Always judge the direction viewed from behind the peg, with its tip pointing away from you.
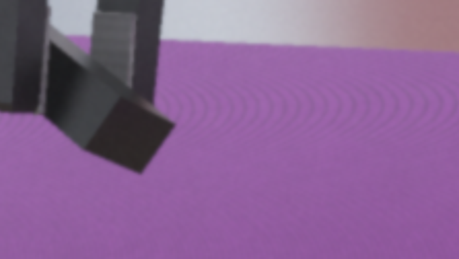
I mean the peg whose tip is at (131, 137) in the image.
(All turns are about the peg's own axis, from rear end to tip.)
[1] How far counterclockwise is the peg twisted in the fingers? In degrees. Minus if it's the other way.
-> 16

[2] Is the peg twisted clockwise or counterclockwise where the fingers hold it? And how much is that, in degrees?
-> 16° counterclockwise
